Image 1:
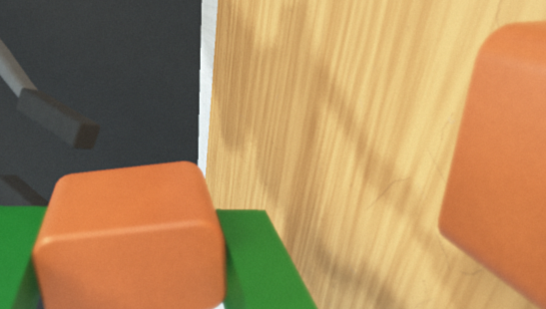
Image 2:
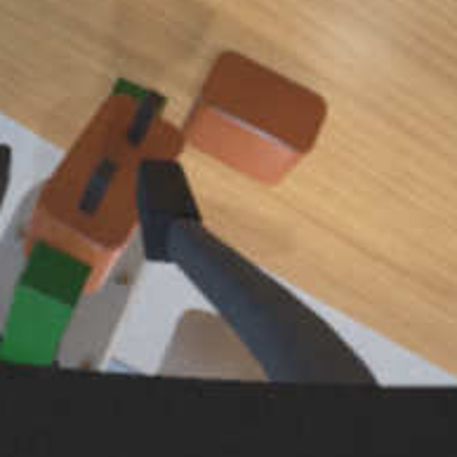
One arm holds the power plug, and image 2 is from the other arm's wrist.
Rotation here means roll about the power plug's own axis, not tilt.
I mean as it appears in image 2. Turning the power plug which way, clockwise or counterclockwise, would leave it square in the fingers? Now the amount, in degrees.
Counterclockwise, 8°
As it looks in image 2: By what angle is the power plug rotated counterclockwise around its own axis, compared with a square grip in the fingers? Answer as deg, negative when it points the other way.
-8
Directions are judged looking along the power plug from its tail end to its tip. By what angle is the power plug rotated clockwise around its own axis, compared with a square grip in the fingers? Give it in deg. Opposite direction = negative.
-8
